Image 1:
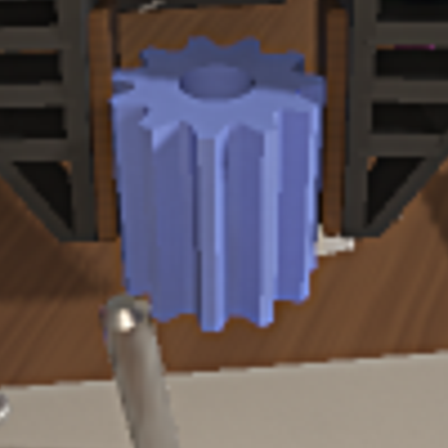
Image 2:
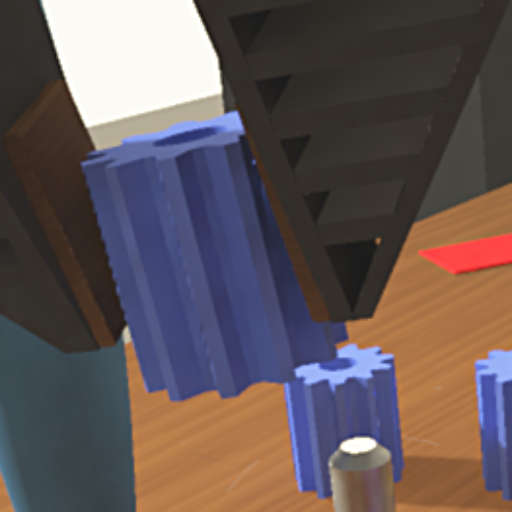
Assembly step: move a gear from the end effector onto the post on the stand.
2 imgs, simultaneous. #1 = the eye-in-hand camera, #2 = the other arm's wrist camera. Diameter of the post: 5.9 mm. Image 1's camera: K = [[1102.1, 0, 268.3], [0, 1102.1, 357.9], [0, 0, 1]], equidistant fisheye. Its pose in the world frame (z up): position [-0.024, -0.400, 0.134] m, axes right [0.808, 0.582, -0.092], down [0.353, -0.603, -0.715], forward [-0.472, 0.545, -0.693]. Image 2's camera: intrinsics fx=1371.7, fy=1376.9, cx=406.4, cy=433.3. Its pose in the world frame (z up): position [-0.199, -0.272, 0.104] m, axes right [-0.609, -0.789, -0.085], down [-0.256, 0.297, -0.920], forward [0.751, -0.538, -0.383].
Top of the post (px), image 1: (121, 302)
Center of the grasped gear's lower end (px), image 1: (218, 268)
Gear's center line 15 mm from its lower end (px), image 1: (217, 147)
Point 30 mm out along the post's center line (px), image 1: (68, 72)
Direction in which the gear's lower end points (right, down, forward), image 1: [-0.02, 0.74, 0.68]
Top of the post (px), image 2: (358, 445)
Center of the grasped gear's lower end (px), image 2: (247, 360)
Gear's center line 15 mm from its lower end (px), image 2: (209, 211)
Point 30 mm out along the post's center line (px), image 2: (324, 127)
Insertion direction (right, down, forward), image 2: [0.09, 0.92, 0.38]
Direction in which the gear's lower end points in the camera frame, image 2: [0.20, 0.91, 0.37]
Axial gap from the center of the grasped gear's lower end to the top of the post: 7.0 mm
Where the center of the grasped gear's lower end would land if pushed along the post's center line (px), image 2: (256, 425)
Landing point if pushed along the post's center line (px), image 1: (226, 317)

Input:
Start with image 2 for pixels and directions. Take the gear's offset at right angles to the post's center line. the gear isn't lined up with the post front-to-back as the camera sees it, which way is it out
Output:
back, away from the camera

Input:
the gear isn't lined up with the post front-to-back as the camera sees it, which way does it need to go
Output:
forward, toward the camera

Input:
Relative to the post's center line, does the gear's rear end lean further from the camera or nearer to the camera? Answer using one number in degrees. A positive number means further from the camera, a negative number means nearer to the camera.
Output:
1

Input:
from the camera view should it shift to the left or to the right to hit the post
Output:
to the right

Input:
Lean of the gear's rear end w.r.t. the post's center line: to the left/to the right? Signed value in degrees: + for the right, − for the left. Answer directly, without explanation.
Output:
-6

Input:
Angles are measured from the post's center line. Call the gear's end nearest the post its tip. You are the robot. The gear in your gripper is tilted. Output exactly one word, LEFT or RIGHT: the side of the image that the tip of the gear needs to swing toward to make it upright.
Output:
LEFT
